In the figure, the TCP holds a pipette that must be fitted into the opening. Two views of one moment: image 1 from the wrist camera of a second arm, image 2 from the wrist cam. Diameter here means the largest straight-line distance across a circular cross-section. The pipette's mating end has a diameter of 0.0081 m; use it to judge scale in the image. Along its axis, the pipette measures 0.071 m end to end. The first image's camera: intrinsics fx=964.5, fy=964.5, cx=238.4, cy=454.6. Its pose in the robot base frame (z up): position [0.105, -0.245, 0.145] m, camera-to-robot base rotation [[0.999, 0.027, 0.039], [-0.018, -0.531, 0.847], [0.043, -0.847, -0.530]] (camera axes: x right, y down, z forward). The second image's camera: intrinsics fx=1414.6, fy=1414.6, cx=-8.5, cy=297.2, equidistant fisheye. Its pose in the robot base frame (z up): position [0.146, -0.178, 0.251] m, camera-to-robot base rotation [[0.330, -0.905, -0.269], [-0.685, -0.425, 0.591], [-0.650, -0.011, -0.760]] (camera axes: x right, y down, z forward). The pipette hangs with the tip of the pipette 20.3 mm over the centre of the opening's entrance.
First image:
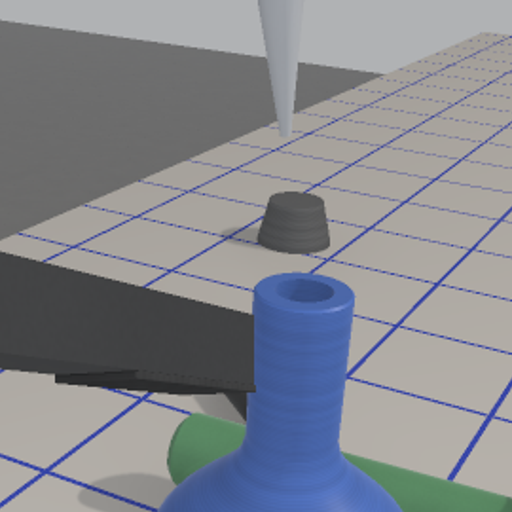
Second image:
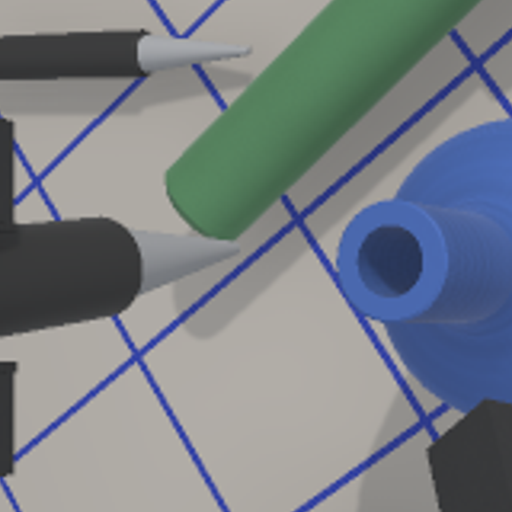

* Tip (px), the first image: [285, 135]
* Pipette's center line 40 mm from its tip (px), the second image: [13, 279]
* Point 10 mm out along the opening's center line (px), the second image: [355, 258]
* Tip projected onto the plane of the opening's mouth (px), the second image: [314, 254]
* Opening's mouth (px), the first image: [304, 290]
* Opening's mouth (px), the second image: [389, 261]
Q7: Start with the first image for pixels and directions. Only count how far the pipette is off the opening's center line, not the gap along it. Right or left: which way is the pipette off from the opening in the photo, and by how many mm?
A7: Left, 5 mm
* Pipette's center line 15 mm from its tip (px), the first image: [281, 27]
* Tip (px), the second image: [234, 248]
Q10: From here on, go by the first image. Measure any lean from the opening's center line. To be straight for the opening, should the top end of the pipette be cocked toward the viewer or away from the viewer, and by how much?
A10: Away from the viewer, 3°
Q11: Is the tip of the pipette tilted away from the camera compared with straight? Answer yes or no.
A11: yes
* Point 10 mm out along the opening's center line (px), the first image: [309, 226]
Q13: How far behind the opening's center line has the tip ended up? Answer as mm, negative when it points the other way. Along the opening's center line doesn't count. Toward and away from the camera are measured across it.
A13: 10
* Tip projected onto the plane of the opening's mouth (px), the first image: [276, 265]
